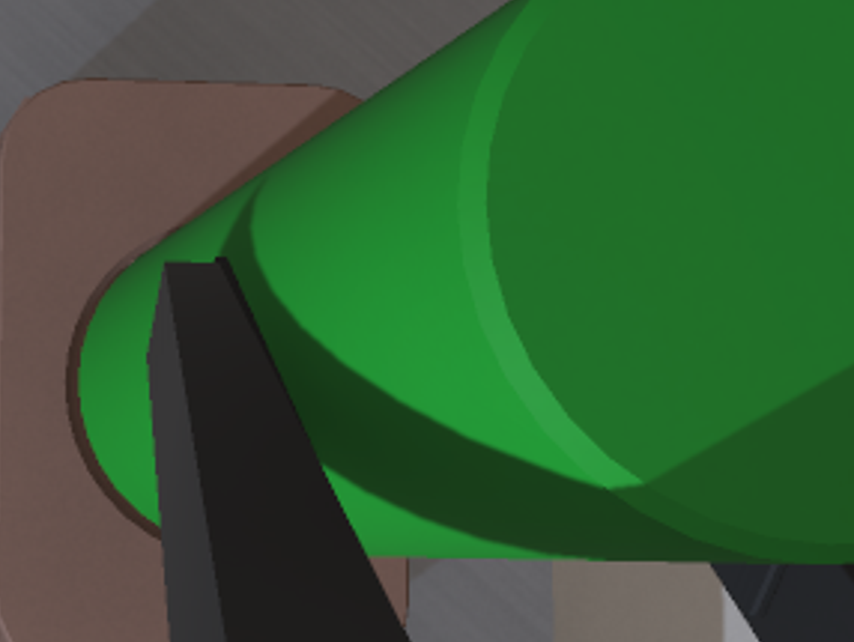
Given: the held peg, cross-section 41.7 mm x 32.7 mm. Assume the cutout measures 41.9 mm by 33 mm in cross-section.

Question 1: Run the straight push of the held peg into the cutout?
Yes. It's lined up and straight, so slide it straight in.
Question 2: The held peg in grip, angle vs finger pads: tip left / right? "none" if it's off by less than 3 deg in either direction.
none
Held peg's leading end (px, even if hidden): [243, 386]
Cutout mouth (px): [239, 387]
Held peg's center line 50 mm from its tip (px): [394, 341]
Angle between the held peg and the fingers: 39 deg
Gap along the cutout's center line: 1.4 mm
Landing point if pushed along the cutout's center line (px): [240, 387]
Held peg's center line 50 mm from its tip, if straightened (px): [391, 341]
